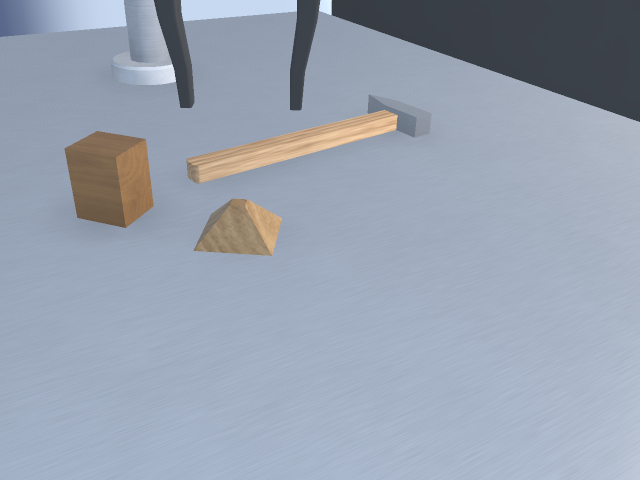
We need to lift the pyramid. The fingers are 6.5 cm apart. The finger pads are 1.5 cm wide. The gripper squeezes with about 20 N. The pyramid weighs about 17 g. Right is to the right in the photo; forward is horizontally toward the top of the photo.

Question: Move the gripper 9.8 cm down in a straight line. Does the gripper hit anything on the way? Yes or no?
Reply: Yes
